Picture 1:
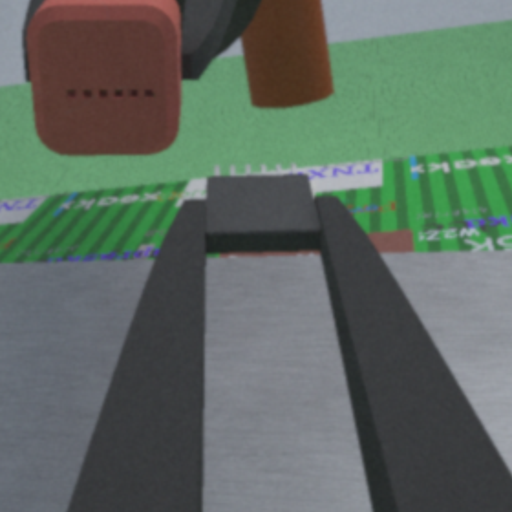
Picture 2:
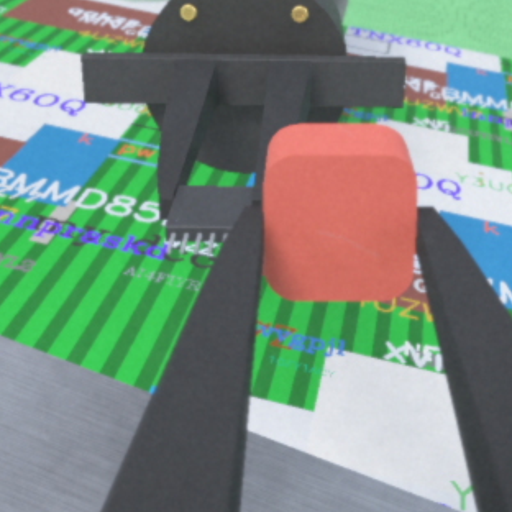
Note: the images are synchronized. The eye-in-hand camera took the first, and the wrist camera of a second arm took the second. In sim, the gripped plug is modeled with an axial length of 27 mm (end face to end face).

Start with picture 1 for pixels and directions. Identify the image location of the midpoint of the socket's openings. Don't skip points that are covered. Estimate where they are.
(110, 94)
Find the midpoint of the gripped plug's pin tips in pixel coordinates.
(255, 166)
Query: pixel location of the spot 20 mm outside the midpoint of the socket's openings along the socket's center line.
(96, 139)
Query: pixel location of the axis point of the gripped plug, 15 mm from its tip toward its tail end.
(259, 206)
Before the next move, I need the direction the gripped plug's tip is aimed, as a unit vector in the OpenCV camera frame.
[-0.02, -0.37, 0.93]
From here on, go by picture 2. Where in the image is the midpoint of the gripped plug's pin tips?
(202, 252)
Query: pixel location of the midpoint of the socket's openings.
(330, 196)
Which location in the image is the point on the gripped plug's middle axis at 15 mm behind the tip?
(211, 216)
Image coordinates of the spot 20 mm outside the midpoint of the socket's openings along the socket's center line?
(327, 154)
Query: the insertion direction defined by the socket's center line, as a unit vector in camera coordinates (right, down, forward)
[0.00, 0.34, -0.94]
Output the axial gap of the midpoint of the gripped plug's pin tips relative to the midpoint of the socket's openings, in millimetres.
2.0
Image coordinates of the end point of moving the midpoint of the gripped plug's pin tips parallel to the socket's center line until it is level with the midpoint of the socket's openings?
(201, 257)
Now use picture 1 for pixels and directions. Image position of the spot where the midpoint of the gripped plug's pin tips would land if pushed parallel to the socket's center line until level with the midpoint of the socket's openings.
(255, 162)
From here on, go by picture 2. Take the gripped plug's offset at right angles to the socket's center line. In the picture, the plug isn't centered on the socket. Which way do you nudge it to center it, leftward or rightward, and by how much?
Rightward, 22.2 mm
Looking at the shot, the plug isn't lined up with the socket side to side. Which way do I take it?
Right
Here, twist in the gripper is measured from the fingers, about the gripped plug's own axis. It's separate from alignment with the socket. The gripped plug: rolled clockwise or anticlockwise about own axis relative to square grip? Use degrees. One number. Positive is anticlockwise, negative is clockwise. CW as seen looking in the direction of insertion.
0.0
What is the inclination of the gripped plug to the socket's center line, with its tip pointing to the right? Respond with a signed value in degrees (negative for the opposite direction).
0.0
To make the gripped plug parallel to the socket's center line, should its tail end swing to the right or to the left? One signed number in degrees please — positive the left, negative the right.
0.0
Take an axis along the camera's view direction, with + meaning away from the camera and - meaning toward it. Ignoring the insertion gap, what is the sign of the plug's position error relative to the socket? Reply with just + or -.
+
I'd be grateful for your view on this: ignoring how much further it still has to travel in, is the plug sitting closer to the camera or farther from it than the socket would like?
farther
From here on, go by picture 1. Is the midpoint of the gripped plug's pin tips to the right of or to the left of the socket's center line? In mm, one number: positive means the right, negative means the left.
24.9
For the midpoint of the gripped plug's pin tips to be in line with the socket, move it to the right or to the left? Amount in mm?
24.9 mm left
